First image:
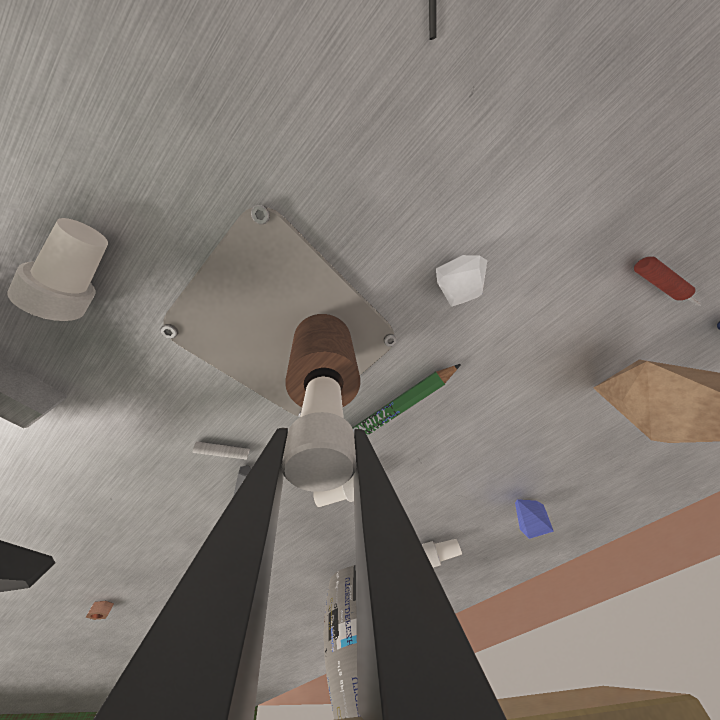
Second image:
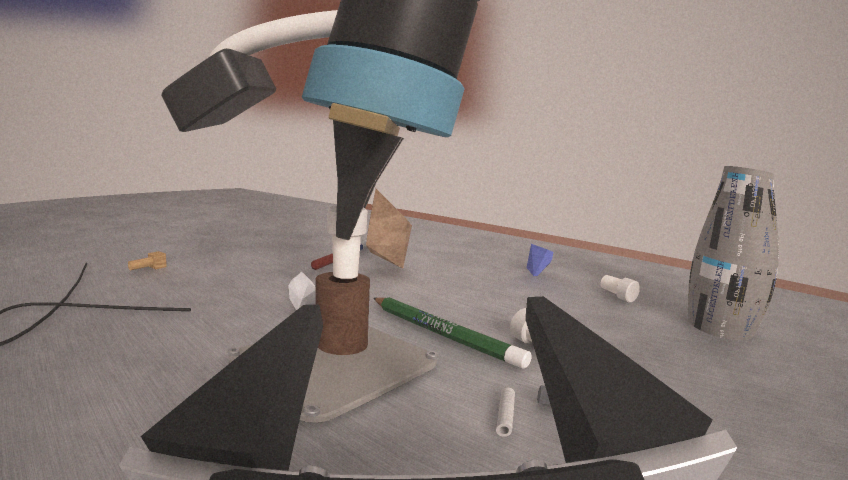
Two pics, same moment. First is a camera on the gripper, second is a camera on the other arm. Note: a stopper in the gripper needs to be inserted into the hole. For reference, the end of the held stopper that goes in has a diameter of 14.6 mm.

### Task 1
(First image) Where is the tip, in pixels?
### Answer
[323, 390]
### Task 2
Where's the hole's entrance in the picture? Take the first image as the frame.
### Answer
[323, 384]
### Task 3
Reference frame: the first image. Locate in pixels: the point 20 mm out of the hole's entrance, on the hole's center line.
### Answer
[324, 419]
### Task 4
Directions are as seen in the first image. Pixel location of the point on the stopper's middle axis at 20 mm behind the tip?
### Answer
[321, 428]
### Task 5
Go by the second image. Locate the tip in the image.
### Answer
[345, 274]
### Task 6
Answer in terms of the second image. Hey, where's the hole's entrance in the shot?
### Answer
[342, 278]
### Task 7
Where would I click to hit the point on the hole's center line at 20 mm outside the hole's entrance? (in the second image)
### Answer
[344, 242]
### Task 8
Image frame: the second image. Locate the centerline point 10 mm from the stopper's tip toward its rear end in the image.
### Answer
[346, 256]
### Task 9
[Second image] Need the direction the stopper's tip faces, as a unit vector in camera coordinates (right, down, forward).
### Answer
[-0.07, 0.97, 0.23]
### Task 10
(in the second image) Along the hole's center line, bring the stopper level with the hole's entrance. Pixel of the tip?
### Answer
[345, 279]
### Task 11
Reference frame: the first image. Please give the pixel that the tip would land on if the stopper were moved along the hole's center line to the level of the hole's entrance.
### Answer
[323, 387]
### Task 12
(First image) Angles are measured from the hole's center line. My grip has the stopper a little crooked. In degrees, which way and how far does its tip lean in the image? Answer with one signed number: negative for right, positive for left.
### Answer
-2°
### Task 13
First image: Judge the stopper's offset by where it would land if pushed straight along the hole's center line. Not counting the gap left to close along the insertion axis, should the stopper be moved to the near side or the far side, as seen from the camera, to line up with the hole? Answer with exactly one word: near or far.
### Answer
near
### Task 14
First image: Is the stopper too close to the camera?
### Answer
No.
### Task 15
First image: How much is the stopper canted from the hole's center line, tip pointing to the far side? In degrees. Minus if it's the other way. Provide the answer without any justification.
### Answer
0
